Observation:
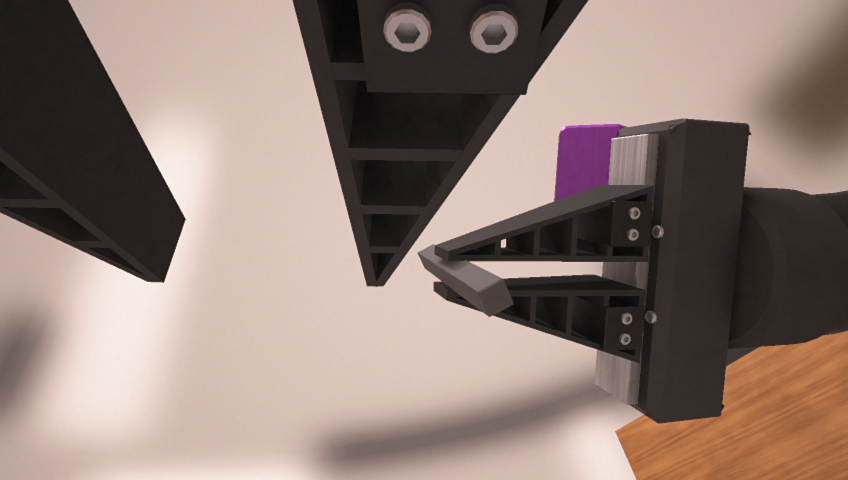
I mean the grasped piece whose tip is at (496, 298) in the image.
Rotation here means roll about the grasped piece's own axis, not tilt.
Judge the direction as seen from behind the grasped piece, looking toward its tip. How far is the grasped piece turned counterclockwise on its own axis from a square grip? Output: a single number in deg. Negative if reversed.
-27
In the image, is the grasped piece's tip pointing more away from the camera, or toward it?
Toward
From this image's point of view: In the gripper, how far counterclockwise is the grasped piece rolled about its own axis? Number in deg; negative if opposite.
+27
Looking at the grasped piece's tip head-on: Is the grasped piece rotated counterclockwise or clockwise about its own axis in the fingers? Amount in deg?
Counterclockwise, 27°
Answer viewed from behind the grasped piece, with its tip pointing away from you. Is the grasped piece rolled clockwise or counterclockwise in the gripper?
Clockwise
